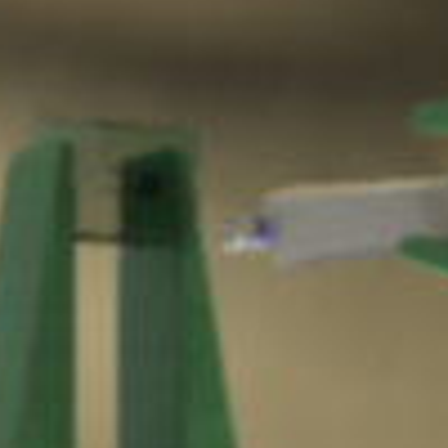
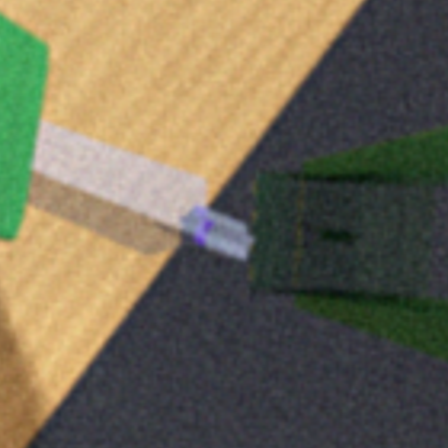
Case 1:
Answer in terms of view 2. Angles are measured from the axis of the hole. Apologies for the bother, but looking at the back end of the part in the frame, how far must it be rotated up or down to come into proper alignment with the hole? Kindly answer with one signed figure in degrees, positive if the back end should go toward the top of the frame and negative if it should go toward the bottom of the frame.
-13.5°

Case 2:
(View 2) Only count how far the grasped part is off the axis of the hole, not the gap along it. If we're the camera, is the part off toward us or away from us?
toward us

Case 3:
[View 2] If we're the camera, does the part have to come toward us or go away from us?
away from us

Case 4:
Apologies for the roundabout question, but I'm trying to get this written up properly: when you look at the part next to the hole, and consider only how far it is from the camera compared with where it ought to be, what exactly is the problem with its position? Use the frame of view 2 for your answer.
It's too close to the camera

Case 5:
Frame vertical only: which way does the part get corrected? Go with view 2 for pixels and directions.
Toward the top

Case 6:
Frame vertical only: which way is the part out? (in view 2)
Toward the bottom

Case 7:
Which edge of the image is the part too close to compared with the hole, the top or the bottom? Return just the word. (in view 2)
bottom

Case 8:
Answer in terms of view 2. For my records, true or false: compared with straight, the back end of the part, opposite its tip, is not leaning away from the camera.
False
